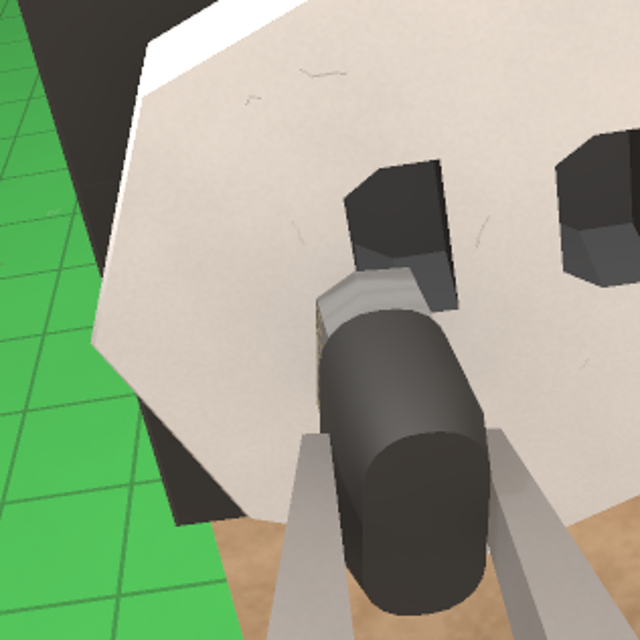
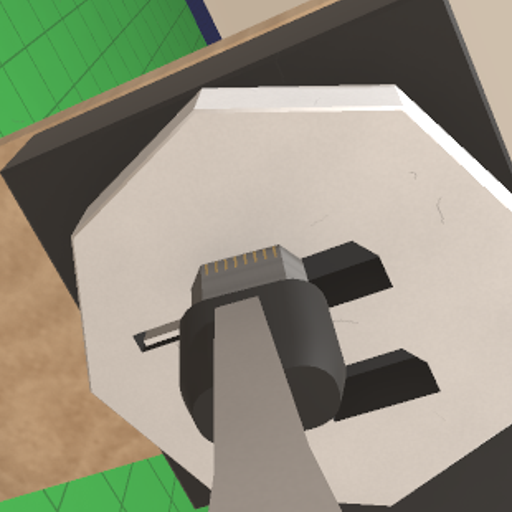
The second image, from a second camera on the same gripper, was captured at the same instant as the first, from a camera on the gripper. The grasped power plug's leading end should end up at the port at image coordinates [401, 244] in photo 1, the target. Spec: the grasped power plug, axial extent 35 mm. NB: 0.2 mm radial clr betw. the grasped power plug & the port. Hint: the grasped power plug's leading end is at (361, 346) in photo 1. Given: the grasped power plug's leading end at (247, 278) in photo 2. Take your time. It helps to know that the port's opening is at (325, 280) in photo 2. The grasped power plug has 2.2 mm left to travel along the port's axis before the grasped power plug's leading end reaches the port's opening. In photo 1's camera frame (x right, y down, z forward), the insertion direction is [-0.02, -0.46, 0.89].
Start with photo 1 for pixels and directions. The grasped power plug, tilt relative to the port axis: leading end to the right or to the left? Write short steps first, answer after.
Leading end at (361, 346)
30 mm back along its center line: (415, 496)
If it were straight, that would be at (381, 523)
The difference has a component of 37.3 px to the right
At about 9.07 px/mm, that's 37.3 / 9.07 = 4.1 mm
Its back end leans asin(4.1 / 30) = 8° that way, so its leading end points to the left
Final answer: Left
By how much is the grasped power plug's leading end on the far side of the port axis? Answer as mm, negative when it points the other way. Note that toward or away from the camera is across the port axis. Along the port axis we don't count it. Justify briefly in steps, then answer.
Photo 1: leading end at (361, 346), port at (401, 244)
Photo 2: leading end at (247, 278), port at (325, 280)
Let g be the gap along the axis, d the offset away from photo 1's camera, and s the offset to the right in photo 1
s ≈ -7.0 mm
In photo 1 it looks 12.6 mm out along the axis: 0.58 g + 0.82 d + 0.03 s = 12.6
In photo 2 it looks -15.6 mm across the axis (right is positive): -0.95 d + 0.31 s = -15.6
Solving: g = 2.1 mm, d = 14.1 mm
Final answer: +14.1
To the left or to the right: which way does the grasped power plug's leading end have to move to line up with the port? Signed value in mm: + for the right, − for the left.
+7.0
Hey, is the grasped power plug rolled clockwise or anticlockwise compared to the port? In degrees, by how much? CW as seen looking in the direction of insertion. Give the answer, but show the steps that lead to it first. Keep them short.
Across its leading end, its midline runs from (316, 351) to (406, 342)
Matched to the port, that would run from (317, 357) to (406, 336)
So it's rolled about 9° clockwise
Final answer: Clockwise, 9°
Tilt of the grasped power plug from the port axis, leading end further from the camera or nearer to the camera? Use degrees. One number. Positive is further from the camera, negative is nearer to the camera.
+6
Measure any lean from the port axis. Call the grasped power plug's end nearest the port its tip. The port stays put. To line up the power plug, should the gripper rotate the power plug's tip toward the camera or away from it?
Rotate the tip 6° toward the camera.
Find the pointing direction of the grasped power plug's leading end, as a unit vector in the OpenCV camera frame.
[-0.14, -0.34, 0.93]
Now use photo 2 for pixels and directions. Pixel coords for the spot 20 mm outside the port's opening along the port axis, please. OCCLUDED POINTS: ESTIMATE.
(329, 338)
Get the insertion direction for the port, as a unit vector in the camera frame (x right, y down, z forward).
[0.14, -0.32, 0.94]
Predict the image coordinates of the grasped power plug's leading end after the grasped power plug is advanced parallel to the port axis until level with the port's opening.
(248, 272)
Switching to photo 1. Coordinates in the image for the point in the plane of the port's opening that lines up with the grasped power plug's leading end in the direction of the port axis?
(360, 336)
